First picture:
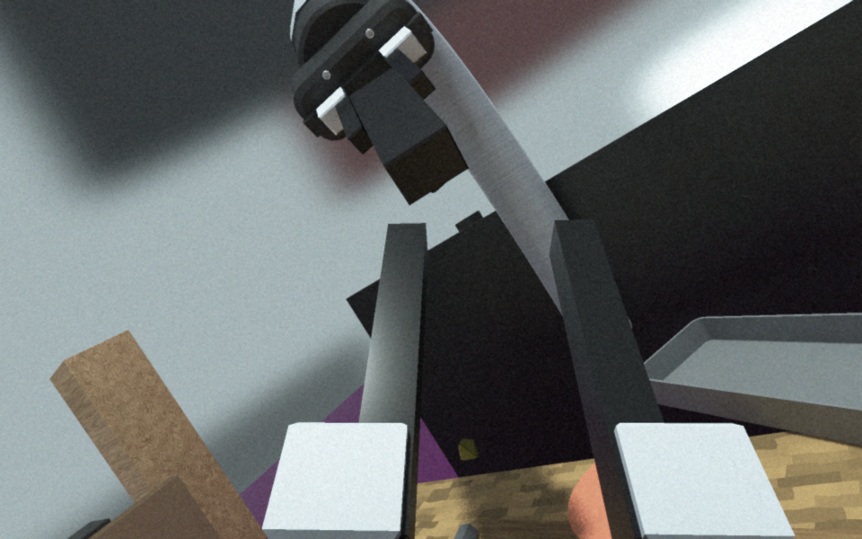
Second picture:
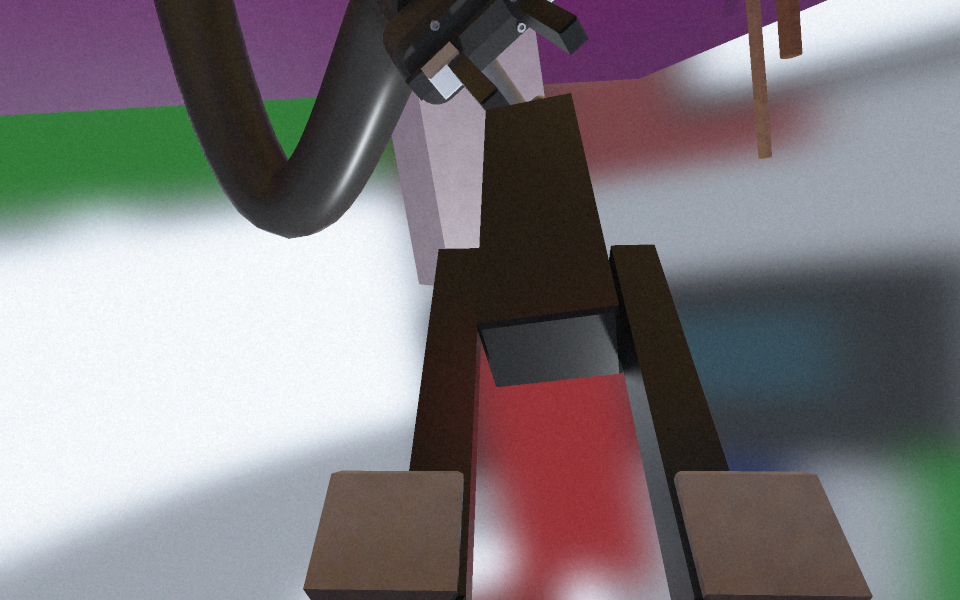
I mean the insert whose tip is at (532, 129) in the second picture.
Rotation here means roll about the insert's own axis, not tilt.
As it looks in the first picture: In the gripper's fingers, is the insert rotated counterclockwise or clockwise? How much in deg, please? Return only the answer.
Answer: clockwise, 10°
